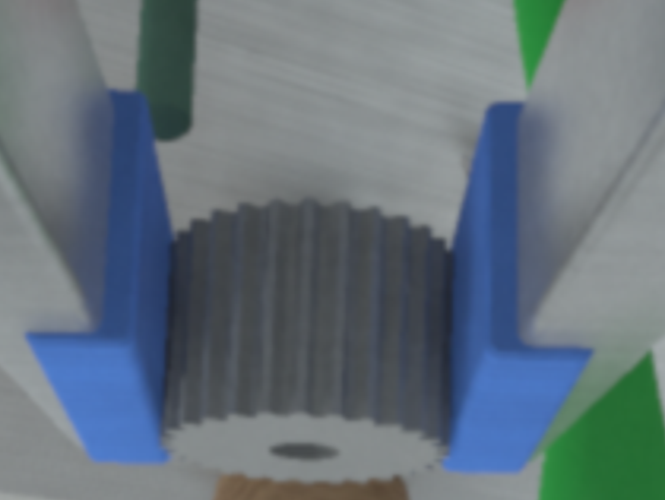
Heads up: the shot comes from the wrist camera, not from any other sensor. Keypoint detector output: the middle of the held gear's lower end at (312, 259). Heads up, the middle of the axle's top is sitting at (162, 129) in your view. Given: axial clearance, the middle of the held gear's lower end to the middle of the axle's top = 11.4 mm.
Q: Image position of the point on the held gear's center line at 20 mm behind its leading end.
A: (304, 444)
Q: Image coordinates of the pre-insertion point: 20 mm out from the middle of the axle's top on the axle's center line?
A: (152, 303)
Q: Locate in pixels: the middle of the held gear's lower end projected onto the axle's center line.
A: (156, 227)
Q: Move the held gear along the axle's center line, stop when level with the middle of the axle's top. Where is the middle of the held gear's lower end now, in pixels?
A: (314, 164)
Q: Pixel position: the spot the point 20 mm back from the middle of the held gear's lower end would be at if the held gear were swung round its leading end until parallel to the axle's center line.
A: (308, 435)
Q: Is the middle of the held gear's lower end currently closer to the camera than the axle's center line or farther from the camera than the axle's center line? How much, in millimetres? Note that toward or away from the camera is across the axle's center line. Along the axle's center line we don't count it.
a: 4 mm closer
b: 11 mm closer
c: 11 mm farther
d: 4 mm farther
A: d
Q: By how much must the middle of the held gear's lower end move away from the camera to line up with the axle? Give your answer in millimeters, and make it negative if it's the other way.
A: -4
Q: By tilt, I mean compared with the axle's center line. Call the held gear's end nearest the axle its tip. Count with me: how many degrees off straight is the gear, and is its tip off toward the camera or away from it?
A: 8.5 degrees, toward the camera.
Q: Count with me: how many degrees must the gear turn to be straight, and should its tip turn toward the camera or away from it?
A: 8.5 degrees, away from the camera.
